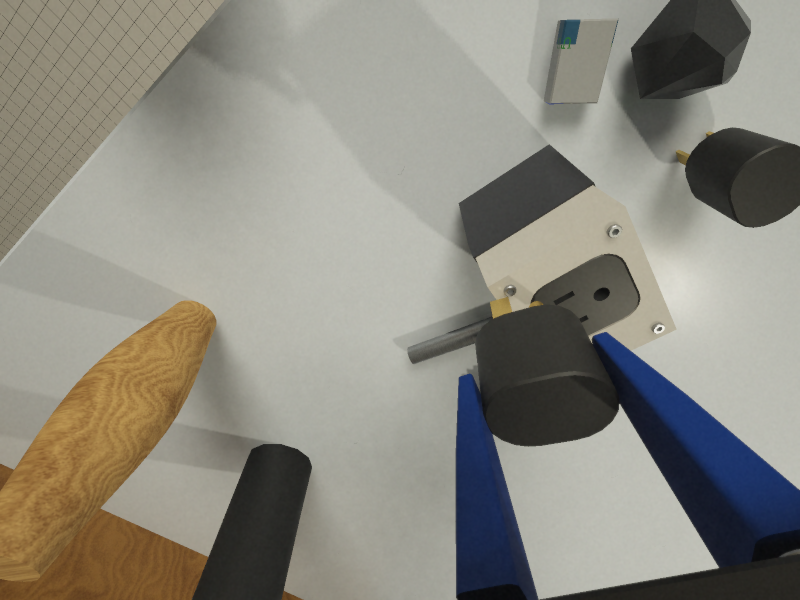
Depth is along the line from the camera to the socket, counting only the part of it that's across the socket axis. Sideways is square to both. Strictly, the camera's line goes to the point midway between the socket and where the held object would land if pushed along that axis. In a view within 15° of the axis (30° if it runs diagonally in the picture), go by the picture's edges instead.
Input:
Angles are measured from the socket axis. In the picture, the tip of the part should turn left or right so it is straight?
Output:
left
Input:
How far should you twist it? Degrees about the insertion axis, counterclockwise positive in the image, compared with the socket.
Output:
+14
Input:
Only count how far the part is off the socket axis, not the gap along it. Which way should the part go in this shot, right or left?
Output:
It should go right.
